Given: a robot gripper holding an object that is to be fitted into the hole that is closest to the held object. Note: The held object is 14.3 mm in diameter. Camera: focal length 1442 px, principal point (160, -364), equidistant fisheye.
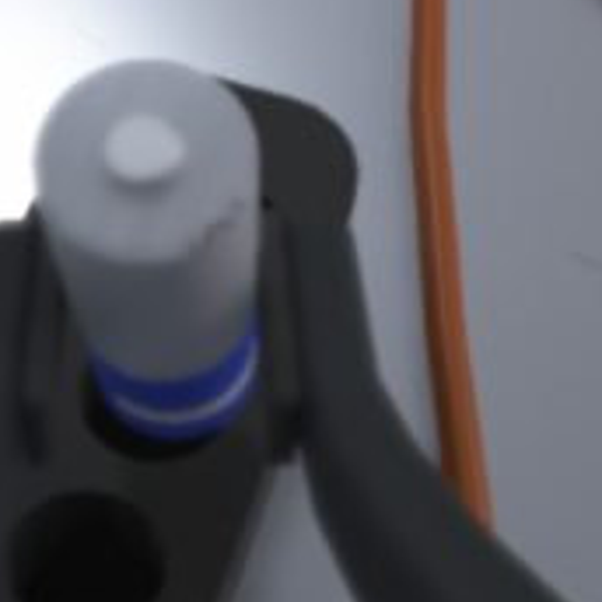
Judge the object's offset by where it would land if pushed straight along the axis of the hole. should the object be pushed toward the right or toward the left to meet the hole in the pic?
toward the left

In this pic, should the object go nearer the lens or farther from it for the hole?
Farther

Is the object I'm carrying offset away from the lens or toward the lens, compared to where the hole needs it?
It's offset toward the lens.

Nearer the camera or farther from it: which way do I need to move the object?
Farther from it.

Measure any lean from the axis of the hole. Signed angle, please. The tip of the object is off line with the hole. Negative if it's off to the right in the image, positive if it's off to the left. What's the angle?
-3°

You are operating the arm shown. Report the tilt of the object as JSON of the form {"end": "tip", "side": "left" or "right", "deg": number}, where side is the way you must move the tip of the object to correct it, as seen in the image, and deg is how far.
{"end": "tip", "side": "left", "deg": 3}

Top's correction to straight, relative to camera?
8° away from the camera.
